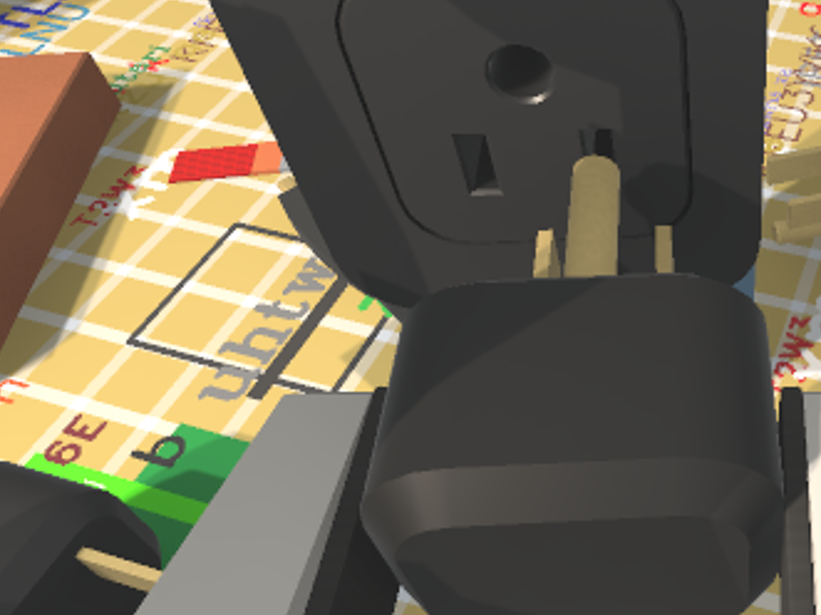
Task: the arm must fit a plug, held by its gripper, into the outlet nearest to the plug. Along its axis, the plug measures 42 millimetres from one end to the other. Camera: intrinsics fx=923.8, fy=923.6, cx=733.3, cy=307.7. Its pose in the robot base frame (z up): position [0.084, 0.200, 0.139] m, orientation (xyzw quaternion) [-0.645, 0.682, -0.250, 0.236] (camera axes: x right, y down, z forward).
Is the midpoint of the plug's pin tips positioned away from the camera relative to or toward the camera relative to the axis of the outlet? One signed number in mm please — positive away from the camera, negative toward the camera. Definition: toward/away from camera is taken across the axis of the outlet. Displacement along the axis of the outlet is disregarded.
8.4

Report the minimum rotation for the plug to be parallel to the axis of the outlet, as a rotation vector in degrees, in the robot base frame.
[0, 0, 0]

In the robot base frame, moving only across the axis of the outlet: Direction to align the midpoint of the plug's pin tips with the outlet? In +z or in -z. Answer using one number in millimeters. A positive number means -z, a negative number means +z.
-9.9

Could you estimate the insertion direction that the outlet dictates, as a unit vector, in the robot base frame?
[1.00, 0.00, 0.00]

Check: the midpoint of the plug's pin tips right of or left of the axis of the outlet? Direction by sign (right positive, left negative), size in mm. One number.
8.0

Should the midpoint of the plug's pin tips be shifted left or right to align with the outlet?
Left

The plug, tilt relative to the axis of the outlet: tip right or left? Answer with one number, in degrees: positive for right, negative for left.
0.0

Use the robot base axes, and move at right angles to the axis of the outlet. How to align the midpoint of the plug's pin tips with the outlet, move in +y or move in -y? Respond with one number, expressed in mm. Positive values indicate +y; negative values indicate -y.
6.1
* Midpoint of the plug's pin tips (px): (602, 212)
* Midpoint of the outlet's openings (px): (531, 123)
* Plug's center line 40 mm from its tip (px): (584, 566)
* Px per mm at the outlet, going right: 10.3
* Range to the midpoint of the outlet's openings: 9.6 cm
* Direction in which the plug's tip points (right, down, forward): [-0.06, -0.76, 0.64]
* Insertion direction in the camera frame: [-0.06, -0.76, 0.64]
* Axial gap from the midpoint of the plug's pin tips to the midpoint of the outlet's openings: 2.8 mm
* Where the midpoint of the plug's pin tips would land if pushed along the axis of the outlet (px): (603, 194)
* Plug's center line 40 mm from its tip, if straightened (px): (584, 566)
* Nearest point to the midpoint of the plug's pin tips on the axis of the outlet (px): (529, 141)
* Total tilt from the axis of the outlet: 0.0°
